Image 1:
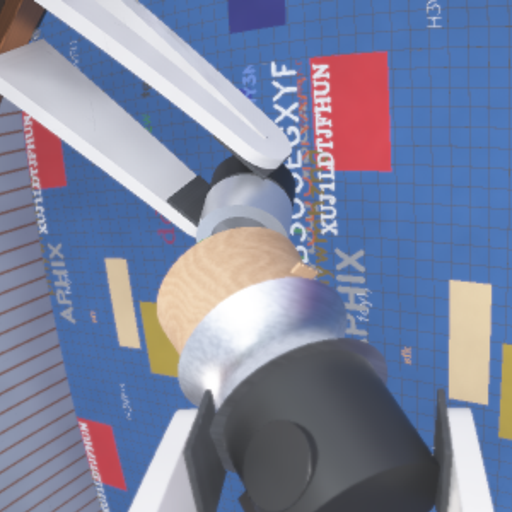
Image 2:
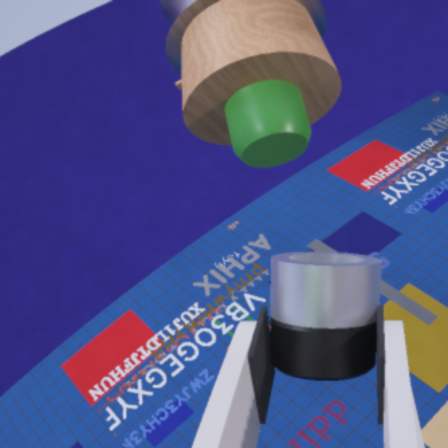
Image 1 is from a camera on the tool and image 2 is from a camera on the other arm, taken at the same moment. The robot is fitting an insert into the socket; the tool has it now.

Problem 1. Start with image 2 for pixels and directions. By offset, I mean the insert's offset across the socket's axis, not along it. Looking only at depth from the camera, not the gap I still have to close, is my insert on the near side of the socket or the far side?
It's on the near side.
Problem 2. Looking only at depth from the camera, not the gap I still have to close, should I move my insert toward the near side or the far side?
Toward the far side.
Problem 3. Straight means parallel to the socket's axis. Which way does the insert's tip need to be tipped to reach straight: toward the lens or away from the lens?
Away from the lens, by 25°.
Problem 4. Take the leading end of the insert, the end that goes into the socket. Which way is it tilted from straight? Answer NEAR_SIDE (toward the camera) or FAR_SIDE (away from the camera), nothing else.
NEAR_SIDE
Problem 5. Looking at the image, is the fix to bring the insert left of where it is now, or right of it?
The fix is to bring it right.
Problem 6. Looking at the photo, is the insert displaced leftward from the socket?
Yes
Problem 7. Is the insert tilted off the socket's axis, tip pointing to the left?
No
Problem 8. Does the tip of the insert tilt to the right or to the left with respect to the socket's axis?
Right
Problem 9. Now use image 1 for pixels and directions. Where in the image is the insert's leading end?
(212, 259)
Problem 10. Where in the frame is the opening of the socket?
(241, 240)
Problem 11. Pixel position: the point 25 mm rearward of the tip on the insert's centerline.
(251, 327)
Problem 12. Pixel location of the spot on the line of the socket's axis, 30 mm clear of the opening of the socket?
(226, 321)
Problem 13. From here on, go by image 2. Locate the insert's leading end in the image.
(275, 150)
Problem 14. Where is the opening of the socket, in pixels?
(326, 258)
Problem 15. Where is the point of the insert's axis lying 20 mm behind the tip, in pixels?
(256, 77)
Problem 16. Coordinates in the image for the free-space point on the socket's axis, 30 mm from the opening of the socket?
(332, 129)
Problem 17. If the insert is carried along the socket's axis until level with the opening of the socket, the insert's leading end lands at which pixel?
(271, 262)
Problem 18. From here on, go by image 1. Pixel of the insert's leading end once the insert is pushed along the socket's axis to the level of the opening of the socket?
(227, 197)
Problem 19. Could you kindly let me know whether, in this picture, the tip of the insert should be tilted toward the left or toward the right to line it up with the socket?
The tip should be tilted toward the right.
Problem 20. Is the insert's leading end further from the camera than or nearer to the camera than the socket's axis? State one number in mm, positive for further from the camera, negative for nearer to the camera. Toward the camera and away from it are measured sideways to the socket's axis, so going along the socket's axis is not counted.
-14.4
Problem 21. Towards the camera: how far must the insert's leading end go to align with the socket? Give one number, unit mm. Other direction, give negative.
-14.4
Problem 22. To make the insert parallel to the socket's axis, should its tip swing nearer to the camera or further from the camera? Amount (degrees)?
10° nearer
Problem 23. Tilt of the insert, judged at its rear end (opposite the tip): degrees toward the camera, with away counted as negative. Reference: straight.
10°
